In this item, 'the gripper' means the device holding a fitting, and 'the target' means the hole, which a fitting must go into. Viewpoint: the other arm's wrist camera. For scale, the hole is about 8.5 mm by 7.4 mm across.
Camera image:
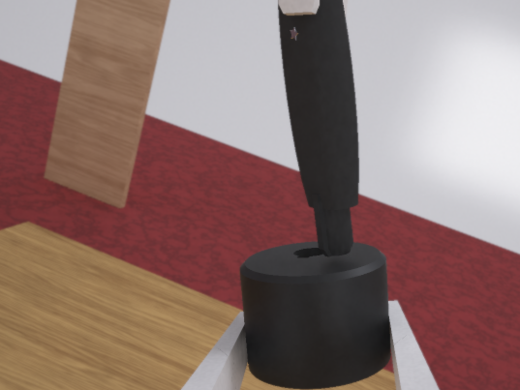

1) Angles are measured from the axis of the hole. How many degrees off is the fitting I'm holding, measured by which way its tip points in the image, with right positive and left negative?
3°

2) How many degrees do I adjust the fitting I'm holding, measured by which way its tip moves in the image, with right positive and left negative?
-3°

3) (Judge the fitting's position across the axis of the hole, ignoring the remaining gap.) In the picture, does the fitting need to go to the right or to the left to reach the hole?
It needs to go to the left.

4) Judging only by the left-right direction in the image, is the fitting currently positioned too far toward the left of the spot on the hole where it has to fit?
No

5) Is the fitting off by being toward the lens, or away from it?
Toward the lens, 7.8 mm.

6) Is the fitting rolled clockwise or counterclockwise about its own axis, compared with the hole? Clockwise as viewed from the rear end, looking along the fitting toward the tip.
Clockwise

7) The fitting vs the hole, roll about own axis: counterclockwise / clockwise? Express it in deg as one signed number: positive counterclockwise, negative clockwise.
-29
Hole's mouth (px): [310, 252]
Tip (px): [338, 252]
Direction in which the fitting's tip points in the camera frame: [0.10, 0.97, 0.20]
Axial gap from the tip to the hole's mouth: 1.4 mm
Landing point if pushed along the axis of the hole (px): [339, 259]
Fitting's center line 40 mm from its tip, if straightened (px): [325, 49]
